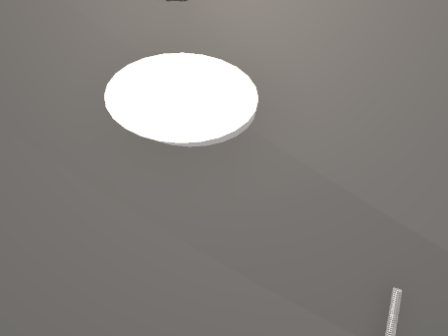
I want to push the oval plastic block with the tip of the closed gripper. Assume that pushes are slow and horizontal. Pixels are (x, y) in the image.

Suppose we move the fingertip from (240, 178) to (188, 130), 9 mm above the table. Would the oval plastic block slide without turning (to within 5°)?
No
